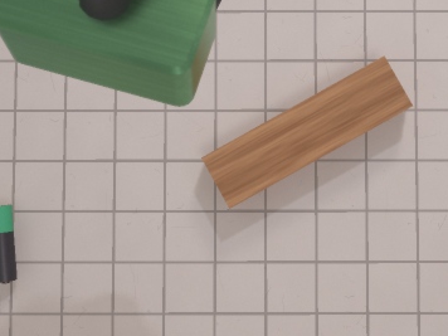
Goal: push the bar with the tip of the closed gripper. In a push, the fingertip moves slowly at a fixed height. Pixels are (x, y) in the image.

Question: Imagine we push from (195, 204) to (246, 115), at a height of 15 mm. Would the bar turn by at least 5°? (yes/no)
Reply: yes
